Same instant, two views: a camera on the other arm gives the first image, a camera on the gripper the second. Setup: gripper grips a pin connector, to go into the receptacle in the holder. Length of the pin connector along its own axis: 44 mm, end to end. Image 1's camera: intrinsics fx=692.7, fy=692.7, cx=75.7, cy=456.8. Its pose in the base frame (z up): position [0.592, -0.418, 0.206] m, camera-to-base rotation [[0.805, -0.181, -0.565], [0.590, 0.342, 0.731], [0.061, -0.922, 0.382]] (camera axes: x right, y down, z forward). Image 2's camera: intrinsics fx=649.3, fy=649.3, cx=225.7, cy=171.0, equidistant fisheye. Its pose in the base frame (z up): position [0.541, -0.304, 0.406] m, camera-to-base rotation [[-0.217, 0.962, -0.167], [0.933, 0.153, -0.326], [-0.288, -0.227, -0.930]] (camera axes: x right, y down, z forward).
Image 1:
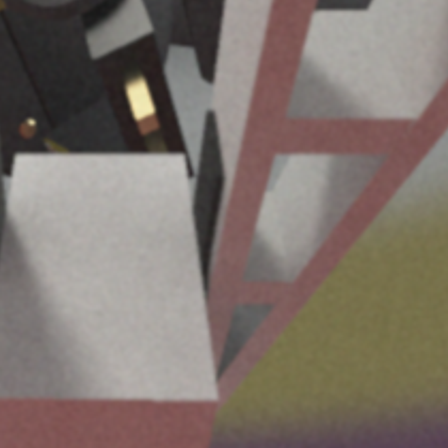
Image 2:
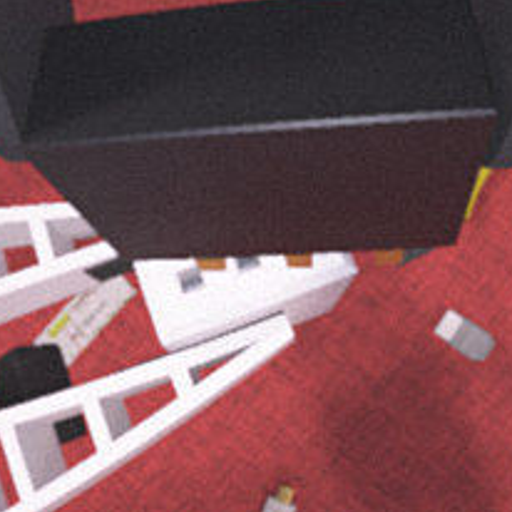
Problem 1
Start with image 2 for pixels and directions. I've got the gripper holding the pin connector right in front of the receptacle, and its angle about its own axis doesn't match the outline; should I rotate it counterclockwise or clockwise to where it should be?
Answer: Rotate it 21° counterclockwise.
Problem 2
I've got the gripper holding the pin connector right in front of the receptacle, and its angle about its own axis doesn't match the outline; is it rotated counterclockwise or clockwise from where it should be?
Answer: It's rotated 21° clockwise from where it should be.
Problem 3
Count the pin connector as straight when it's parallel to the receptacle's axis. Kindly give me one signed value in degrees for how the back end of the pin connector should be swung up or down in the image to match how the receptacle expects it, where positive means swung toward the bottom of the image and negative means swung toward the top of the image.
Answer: +6°
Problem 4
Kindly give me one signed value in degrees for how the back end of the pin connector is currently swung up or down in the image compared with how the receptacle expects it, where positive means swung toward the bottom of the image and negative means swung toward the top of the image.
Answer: -6°
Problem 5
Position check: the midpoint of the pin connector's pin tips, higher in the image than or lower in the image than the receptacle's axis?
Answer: lower
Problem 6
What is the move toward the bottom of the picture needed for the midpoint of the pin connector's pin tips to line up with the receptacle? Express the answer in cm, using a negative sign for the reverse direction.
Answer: -1.00
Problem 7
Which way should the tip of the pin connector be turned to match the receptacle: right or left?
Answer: Left
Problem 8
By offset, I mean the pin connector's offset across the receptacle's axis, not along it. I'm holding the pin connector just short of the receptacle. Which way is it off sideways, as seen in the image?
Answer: Right.
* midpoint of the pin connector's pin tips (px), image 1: (164, 172)
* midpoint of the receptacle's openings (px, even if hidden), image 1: (107, 273)
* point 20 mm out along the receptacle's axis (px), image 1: (107, 208)
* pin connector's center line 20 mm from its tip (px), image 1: (146, 117)
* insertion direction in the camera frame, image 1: [-0.03, 0.78, -0.63]
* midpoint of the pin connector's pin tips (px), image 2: (300, 256)
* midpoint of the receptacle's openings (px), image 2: (246, 257)
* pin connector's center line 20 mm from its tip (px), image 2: (283, 193)
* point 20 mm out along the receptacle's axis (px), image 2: (246, 228)
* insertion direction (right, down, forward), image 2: [0.04, 0.37, 0.93]
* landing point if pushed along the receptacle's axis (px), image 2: (285, 305)
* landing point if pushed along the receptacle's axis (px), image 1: (176, 291)
